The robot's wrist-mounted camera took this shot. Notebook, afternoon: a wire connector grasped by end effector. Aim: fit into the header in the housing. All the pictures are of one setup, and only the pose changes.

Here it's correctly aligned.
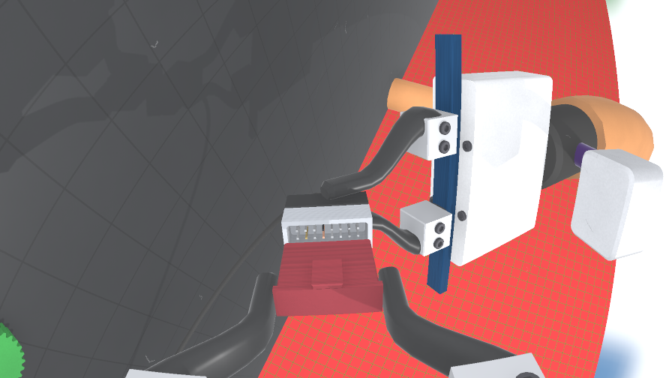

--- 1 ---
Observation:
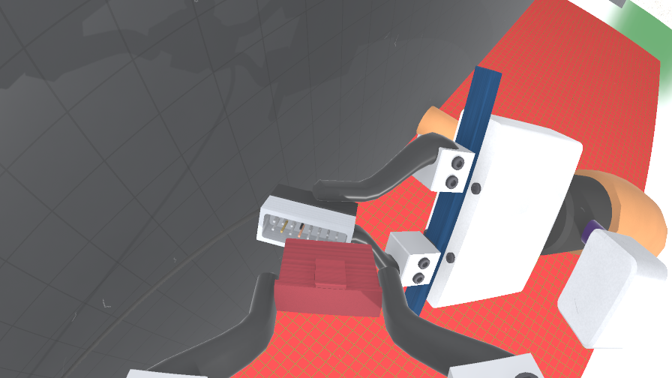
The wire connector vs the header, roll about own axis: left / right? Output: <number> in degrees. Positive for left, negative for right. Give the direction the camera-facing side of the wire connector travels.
6

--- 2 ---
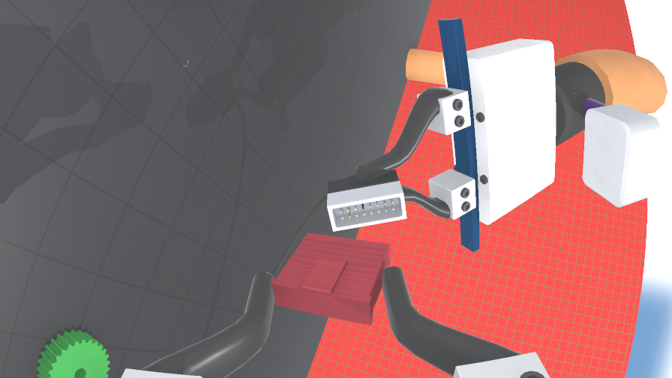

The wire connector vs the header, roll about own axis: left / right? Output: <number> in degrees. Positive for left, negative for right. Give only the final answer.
-6

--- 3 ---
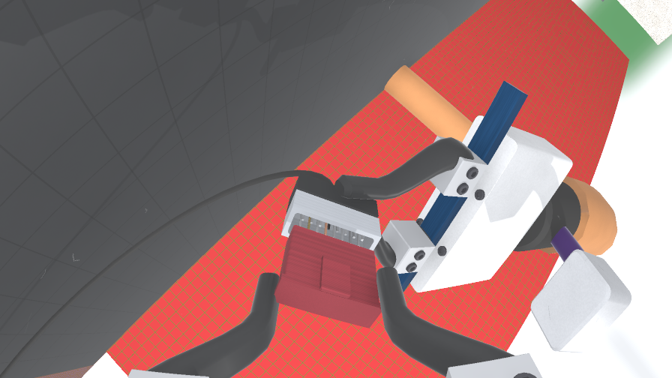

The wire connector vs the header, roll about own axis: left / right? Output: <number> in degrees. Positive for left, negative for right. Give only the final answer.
0

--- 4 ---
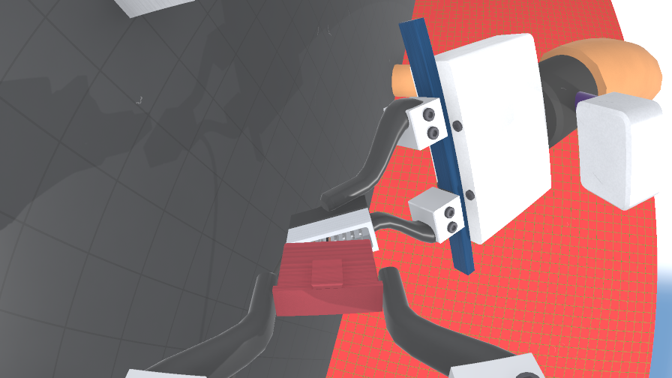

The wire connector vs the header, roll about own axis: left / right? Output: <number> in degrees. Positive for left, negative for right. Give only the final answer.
-14

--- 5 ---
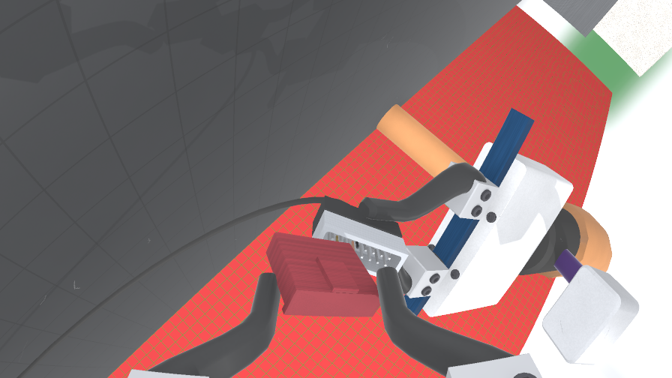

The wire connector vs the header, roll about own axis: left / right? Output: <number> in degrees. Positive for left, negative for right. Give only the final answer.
-1
